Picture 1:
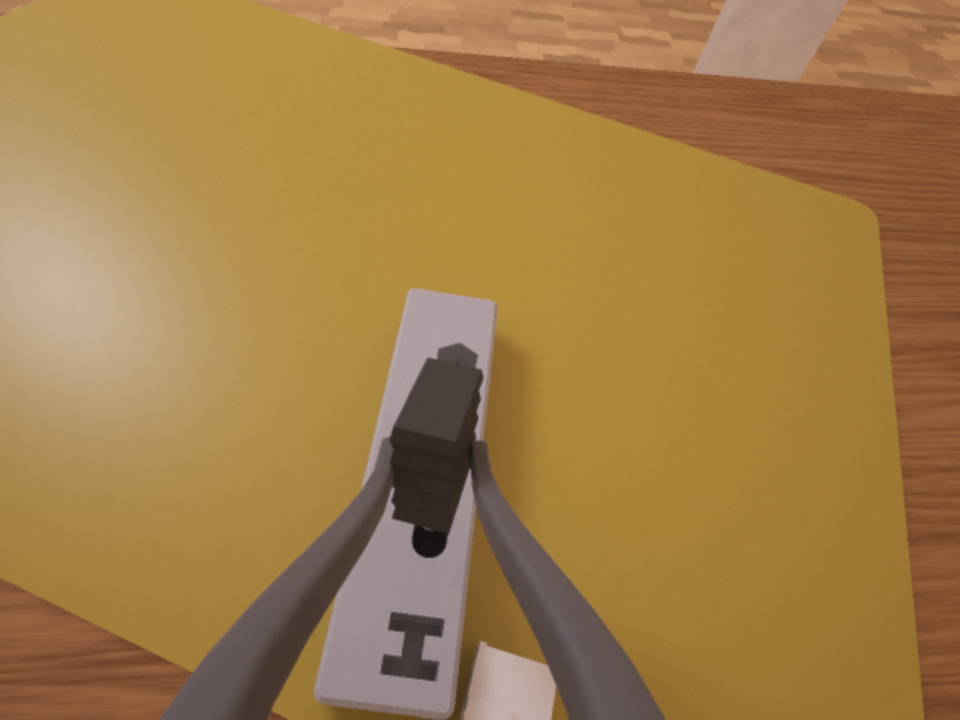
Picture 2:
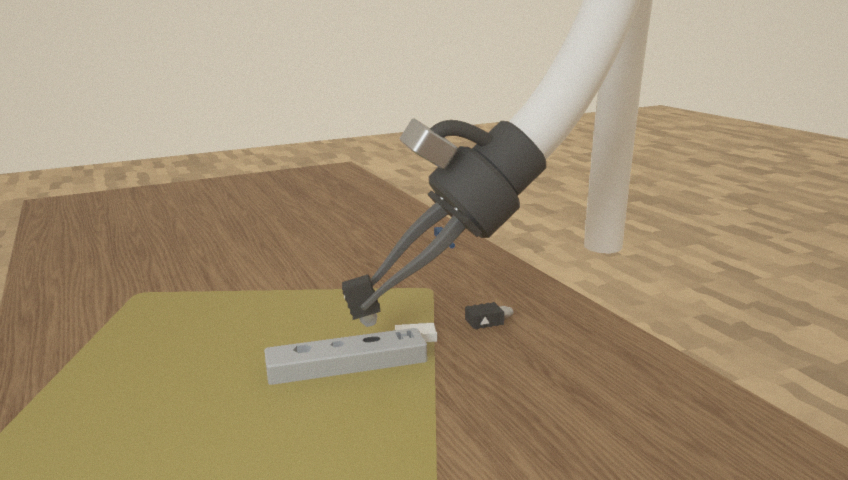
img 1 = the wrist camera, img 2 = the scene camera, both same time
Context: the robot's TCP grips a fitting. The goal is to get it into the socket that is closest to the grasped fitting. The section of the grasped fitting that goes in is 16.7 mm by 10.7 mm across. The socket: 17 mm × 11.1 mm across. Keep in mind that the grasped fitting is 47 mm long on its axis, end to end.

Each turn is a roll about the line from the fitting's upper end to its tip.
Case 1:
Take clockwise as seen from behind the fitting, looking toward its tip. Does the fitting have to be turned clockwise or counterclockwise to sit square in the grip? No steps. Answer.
counterclockwise

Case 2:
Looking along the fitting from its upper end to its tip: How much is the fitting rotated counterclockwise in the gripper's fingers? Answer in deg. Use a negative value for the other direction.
-15

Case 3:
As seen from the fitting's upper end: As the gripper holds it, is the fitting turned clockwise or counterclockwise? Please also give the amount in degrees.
clockwise, 15°

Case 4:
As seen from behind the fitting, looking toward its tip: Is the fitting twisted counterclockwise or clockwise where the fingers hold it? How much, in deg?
clockwise, 15°

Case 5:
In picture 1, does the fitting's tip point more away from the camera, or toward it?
away
